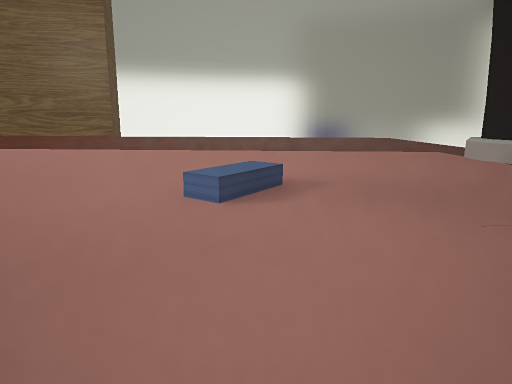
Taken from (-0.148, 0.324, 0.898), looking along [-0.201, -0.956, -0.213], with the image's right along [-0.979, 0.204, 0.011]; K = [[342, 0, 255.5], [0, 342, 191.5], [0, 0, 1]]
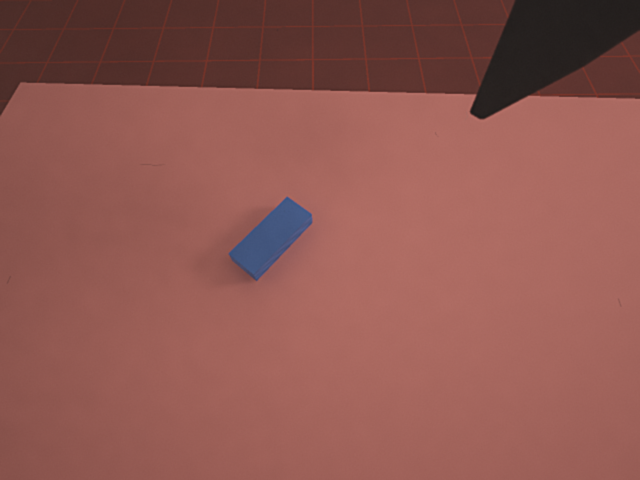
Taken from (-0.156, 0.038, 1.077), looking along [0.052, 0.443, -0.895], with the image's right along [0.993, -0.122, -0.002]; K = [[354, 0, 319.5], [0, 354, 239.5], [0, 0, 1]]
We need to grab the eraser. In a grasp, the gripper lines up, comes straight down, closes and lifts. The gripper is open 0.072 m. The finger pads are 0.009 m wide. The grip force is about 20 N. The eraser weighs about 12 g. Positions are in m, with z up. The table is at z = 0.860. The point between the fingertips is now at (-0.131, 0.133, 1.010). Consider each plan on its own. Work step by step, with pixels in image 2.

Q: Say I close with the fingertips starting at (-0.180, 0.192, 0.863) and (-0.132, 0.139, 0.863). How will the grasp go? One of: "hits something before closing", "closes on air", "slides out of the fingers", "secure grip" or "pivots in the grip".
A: Open fingertips: (263, 187) and (339, 245)
Their height above the table: 0.003 m
Way in: clear.
The fingers overlap it by 0.010 m from their tips.
Width at the pads: 0.022 m
Once gripped, the pads press on it head-on.
Weight: about 12 g
Center of mass: (272, 237), 0.026 m horizontally from the middle of where it's gripped
The pads can hold that.
Answer: secure grip

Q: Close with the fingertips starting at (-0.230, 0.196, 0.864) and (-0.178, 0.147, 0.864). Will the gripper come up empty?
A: Open fingertips: (193, 188) and (269, 241)
Their height above the table: 0.004 m
Way in: a finger hits the eraser at (267, 241).
Answer: Yes

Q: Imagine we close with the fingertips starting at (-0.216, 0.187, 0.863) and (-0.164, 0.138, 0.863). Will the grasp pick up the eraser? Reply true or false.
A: Open fingertips: (212, 197) and (290, 251)
Their height above the table: 0.003 m
Way in: clear.
The fingers overlap it by 0.010 m from their tips.
Width at the pads: 0.021 m
Once gripped, the pads press on it head-on.
Weight: about 12 g
Center of mass: (272, 237), 0.000 m horizontally from the middle of where it's gripped
The pads can hold that.
Answer: true

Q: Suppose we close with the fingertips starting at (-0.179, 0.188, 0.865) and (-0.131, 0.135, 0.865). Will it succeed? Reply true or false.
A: Open fingertips: (264, 189) and (341, 248)
Their height above the table: 0.005 m
Way in: clear.
The fingers overlap it by 0.007 m from their tips.
Width at the pads: 0.022 m
Once gripped, the pads press on it head-on.
Weight: about 12 g
Center of mass: (272, 237), 0.025 m horizontally from the middle of where it's gripped
The pads can hold that.
Answer: true

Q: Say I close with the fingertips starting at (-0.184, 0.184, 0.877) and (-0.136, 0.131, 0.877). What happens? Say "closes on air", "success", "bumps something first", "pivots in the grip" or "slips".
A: Open fingertips: (254, 184) and (335, 247)
Their height above the table: 0.017 m
Way in: clear.
Between the pads: nothing. They close 0.005 m short of it.
Answer: closes on air

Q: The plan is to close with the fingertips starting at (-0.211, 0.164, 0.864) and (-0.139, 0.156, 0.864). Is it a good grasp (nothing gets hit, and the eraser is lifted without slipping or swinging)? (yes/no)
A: Open fingertips: (219, 224) and (324, 222)
Their height above the table: 0.004 m
Way in: clear.
The fingers overlap it by 0.008 m from their tips.
Width at the pads: 0.032 m
Once gripped, the pads press on it about 5° from head-on.
Weight: about 12 g
Center of mass: (272, 237), 0.016 m horizontally from the middle of where it's gripped
The pads can hold that.
Answer: yes
